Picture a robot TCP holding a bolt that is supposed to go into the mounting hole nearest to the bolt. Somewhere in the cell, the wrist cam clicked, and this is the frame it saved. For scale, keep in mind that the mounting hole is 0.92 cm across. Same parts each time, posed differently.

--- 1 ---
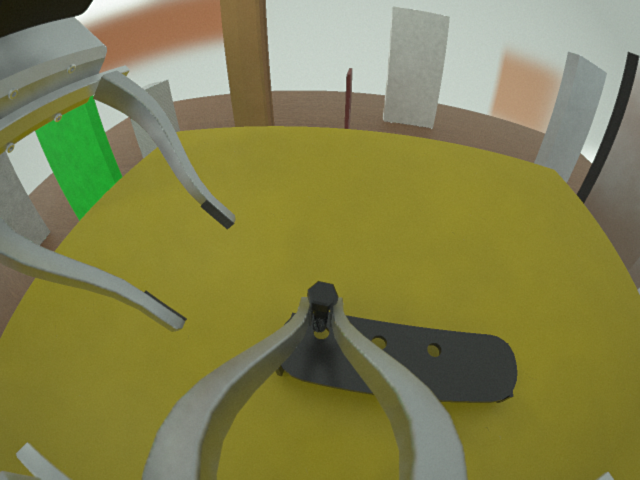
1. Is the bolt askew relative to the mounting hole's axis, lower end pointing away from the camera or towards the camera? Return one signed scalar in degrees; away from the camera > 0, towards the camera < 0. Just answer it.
0

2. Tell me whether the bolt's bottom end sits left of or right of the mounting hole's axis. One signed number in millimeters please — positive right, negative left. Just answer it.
-1.2
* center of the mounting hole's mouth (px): [321, 332]
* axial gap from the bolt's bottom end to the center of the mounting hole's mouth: 8.2 mm

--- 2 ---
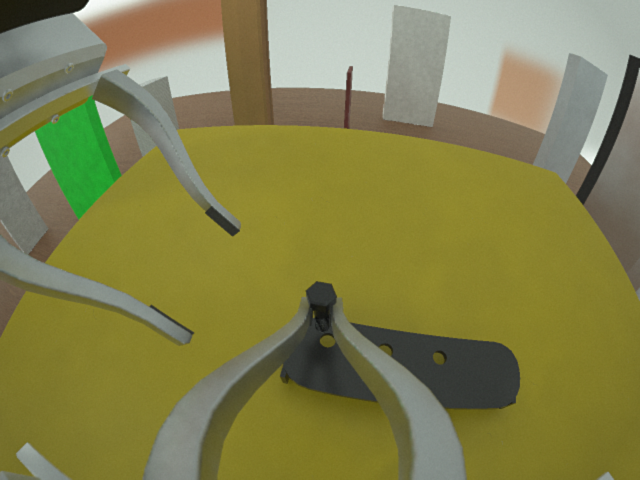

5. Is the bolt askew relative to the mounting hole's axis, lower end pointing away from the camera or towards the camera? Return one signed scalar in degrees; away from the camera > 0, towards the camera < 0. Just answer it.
0

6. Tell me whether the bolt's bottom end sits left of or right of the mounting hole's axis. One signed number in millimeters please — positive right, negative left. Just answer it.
-3.6
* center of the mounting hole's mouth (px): [327, 340]
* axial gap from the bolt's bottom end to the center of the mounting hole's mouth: 9.5 mm

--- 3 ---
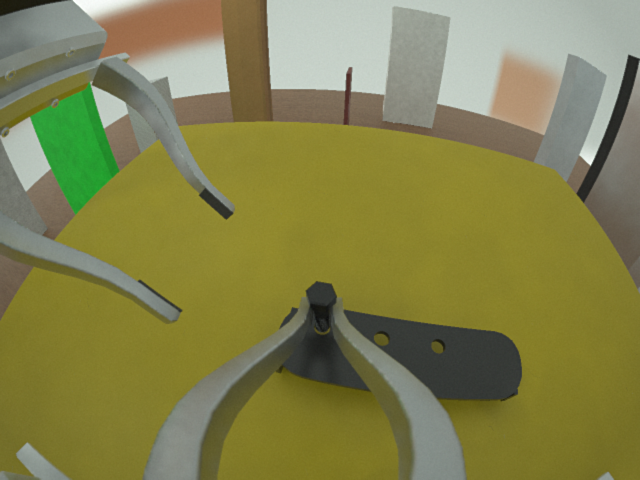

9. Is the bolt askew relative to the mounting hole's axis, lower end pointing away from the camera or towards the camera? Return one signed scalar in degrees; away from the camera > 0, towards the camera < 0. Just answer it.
0

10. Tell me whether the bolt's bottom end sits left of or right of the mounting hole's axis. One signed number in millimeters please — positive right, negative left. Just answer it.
0.0
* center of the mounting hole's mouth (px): [322, 327]
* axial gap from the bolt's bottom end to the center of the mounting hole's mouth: 1.8 mm
